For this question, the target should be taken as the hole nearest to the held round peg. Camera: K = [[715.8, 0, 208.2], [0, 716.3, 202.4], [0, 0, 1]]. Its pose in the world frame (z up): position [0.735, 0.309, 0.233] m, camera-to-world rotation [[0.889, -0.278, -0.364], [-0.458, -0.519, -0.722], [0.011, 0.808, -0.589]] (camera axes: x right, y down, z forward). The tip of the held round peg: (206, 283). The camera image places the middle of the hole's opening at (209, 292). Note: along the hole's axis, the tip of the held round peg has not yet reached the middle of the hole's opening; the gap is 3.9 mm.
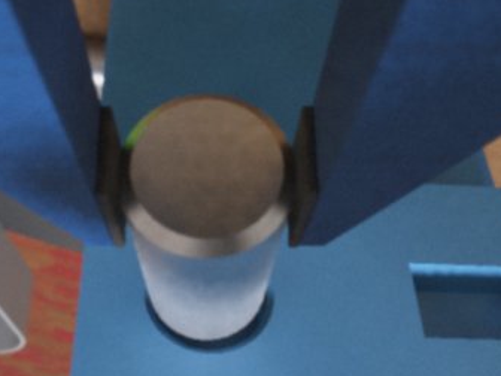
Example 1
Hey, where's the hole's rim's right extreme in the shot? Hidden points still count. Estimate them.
(267, 303)

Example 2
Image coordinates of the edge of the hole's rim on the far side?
(217, 244)

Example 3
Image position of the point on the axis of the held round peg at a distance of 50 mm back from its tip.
(206, 196)

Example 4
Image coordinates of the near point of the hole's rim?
(200, 346)

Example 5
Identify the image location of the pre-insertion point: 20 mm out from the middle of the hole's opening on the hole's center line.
(218, 242)

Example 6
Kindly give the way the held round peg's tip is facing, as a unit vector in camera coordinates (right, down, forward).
[0.00, 0.36, 0.93]

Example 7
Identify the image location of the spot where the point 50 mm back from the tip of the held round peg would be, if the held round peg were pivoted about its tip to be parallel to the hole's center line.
(233, 124)

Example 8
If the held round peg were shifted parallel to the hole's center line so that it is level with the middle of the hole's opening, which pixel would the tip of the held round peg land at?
(205, 292)

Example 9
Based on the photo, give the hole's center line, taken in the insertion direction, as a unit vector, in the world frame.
[-0.53, -0.85, 0.00]

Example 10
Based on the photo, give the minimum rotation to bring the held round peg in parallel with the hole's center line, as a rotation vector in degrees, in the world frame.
[-13, 8, -5]

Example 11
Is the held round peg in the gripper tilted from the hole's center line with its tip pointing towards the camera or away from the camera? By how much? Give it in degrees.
away, 15°

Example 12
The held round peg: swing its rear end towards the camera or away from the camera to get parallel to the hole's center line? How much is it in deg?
away, 15°

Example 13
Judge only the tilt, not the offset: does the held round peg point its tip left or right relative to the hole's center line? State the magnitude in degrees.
right, 2°

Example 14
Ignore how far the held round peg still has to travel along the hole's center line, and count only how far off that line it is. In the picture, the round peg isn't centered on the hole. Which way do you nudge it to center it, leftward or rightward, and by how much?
Rightward, 0.9 mm

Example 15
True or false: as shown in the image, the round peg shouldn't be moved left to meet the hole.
True
